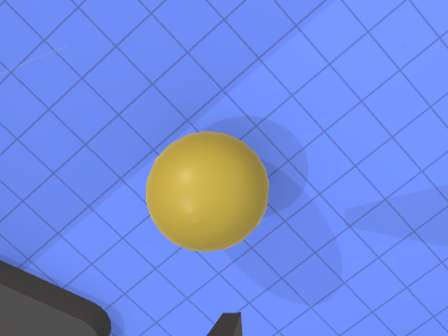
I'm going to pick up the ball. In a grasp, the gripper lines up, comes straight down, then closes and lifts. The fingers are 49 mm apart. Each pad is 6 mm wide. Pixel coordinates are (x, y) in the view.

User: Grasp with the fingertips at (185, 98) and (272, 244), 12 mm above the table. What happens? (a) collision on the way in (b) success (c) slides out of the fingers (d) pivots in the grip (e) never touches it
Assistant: b
